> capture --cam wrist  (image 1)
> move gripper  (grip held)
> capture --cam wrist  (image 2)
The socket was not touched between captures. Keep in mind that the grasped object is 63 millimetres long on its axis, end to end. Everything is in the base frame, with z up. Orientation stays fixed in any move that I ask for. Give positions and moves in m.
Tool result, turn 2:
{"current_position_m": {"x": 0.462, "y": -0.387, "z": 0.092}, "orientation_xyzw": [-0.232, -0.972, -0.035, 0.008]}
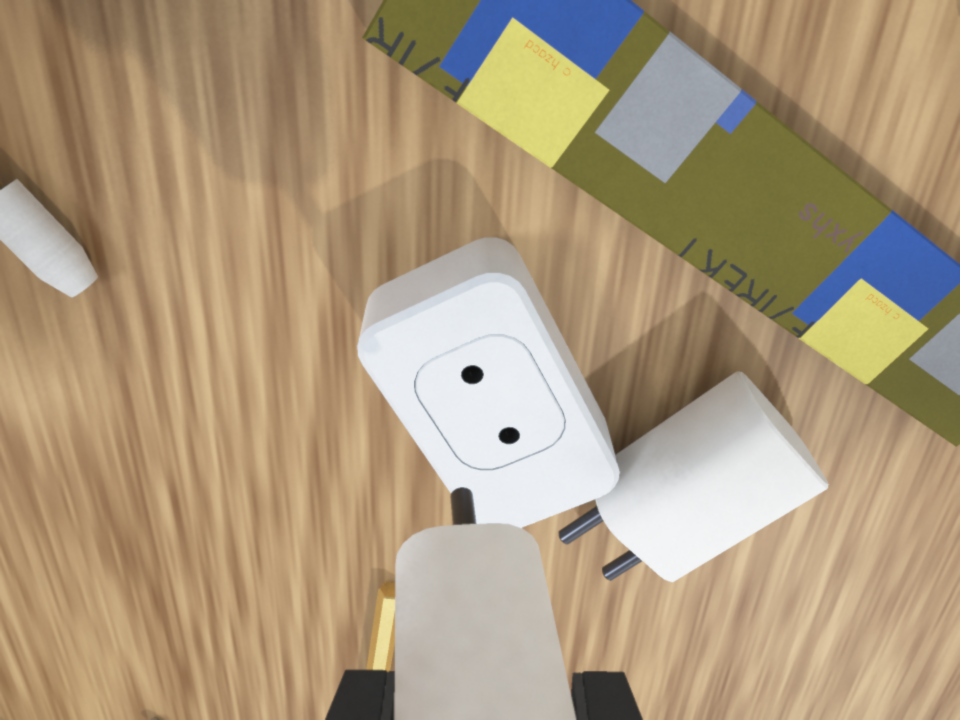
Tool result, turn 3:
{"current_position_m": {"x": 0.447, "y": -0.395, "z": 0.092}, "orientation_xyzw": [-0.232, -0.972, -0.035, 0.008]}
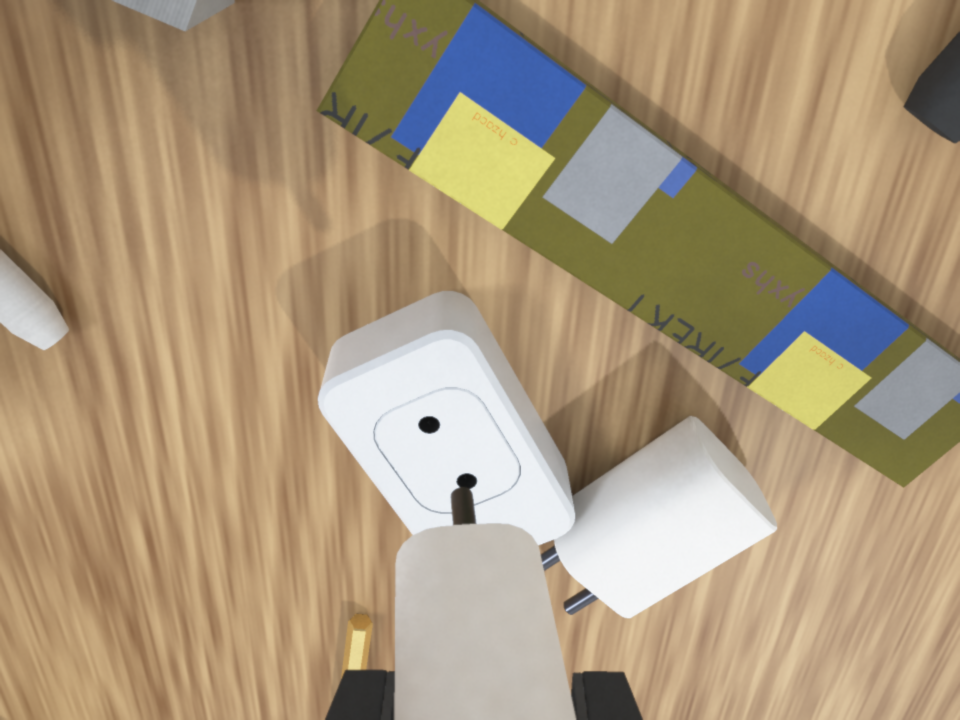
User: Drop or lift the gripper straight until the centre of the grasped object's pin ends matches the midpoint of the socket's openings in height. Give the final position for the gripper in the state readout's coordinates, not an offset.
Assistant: {"x": 0.447, "y": -0.395, "z": 0.058}
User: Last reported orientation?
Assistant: [-0.232, -0.972, -0.035, 0.008]
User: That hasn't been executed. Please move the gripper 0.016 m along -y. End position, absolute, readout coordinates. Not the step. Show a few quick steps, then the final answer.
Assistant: Now at {"x": 0.447, "y": -0.395, "z": 0.092}
Move by {"x": 0.000, "y": -0.016, "z": 0.000}
x: 0.447 + 0.000 = 0.447
y: -0.395 - 0.016 = -0.411
z: 0.092 + 0.000 = 0.092
So: {"x": 0.447, "y": -0.411, "z": 0.092}
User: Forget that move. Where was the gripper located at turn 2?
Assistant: {"x": 0.462, "y": -0.387, "z": 0.092}
